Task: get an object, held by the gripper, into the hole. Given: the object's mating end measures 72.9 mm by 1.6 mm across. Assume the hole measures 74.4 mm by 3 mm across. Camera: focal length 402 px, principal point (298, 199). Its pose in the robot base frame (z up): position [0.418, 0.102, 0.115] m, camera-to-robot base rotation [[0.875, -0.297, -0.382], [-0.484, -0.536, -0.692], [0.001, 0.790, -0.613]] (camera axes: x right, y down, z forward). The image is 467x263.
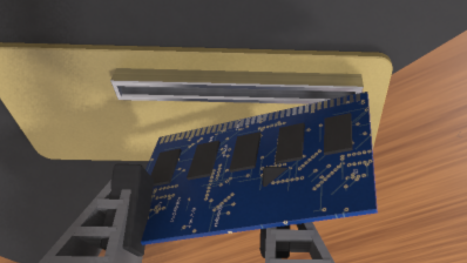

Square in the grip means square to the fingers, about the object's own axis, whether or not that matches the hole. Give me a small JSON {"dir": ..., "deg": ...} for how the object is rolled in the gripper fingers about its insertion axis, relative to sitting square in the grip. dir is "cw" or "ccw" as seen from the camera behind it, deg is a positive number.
{"dir": "ccw", "deg": 19}
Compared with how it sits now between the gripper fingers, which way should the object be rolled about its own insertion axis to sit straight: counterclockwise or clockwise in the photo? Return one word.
clockwise
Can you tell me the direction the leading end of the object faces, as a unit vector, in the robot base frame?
[0.04, -0.06, -1.00]
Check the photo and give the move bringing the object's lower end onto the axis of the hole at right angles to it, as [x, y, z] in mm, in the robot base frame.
[-1.4, 8.4, 0.0]
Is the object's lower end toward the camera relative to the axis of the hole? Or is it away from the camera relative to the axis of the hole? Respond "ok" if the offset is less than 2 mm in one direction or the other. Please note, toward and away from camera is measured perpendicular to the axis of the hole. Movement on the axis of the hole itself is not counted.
Away
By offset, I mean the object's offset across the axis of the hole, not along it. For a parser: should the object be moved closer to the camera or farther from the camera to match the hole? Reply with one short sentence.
It should be moved closer to the camera.
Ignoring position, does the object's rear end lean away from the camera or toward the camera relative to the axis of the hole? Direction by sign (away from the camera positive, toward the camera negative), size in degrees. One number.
-1
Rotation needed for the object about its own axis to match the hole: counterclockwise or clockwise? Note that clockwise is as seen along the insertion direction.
Clockwise
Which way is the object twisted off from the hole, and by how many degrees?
Counterclockwise, 19°
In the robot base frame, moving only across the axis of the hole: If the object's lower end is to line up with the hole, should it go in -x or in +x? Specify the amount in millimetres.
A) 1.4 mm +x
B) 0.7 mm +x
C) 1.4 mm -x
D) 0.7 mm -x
C
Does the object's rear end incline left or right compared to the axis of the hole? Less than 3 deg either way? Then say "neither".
Left
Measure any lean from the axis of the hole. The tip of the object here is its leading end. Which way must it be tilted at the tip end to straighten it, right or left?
left
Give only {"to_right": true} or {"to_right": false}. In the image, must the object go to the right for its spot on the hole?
{"to_right": false}
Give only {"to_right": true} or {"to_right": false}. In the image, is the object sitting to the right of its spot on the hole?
{"to_right": true}
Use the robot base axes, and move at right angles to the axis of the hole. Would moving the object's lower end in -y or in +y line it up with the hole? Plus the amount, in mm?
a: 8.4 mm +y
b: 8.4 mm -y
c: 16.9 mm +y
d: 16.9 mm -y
a
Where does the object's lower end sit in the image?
(256, 117)
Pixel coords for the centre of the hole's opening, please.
(238, 94)
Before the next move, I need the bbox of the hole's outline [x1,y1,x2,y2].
[119, 87, 355, 100]
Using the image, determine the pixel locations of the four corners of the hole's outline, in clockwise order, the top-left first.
(119, 87), (355, 93), (353, 100), (122, 95)
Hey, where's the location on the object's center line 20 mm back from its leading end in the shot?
(247, 160)
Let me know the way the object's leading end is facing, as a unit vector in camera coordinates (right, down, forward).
[0.06, -0.77, 0.64]
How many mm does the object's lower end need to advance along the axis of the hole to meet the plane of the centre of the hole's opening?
3.3 mm
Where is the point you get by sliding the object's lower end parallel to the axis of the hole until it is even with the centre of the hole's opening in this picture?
(257, 110)
